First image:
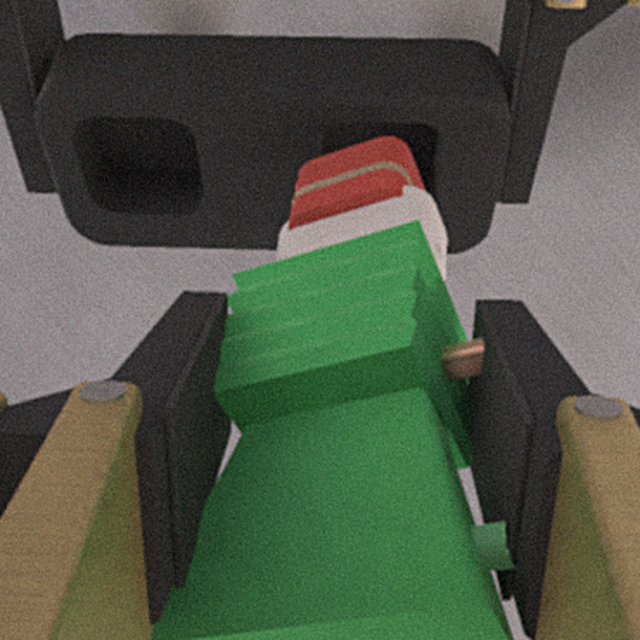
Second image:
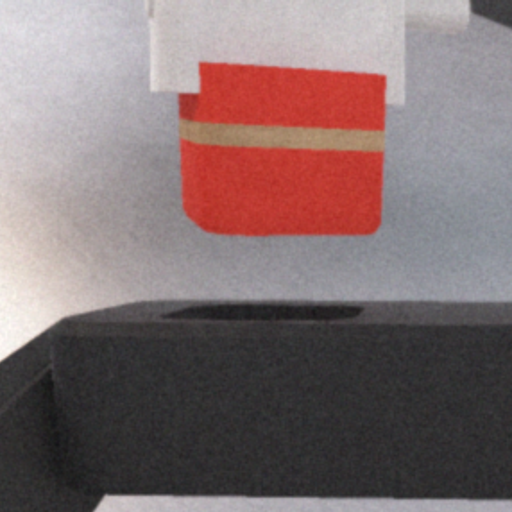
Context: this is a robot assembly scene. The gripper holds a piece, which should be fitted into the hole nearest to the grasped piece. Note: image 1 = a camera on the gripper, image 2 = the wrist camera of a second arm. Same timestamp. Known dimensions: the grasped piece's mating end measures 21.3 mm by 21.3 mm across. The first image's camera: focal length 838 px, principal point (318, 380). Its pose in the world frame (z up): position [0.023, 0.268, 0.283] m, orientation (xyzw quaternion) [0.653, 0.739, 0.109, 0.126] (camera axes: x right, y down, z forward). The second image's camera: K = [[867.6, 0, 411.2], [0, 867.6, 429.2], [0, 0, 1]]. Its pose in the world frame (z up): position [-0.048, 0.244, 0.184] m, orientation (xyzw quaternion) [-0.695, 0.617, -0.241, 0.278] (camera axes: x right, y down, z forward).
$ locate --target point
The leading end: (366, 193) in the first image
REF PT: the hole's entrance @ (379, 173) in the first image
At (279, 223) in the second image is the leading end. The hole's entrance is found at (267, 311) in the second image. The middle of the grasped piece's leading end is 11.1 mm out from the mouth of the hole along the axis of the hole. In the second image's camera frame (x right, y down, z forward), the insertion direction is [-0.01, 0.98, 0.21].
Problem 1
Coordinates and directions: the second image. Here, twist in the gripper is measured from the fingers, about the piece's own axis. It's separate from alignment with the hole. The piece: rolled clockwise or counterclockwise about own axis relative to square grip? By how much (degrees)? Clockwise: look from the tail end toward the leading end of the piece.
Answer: counterclockwise, 23°
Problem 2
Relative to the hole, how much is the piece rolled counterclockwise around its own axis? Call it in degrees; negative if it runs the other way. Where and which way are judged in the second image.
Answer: 23
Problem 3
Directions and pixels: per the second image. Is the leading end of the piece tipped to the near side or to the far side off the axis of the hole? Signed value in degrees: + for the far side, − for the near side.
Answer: 8
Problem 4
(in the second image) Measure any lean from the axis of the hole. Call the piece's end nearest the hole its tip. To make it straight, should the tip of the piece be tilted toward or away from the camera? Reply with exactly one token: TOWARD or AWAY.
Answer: TOWARD
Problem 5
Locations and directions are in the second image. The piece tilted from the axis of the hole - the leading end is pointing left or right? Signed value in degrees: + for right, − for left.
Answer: -1
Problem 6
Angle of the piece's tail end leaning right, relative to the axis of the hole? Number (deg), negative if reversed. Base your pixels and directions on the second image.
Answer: 1
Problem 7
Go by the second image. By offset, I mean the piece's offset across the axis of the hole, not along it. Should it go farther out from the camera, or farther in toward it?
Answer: Farther out from the camera, 4.7 mm.
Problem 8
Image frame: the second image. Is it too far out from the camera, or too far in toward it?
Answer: Too far in toward the camera, 4.7 mm.
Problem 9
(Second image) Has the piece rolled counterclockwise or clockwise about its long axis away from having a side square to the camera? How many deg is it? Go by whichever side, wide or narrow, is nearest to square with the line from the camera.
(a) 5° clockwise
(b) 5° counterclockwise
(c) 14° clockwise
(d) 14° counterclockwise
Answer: d
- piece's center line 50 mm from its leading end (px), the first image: (347, 386)
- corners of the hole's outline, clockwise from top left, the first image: (317, 121), (447, 123), (434, 220), (319, 218)
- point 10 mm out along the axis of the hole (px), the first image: (379, 208)
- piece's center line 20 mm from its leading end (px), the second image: (279, 46)
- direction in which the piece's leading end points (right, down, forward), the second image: [-0.05, 0.94, 0.34]
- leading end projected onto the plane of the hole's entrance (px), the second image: (281, 314)
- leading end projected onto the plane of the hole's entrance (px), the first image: (367, 155)
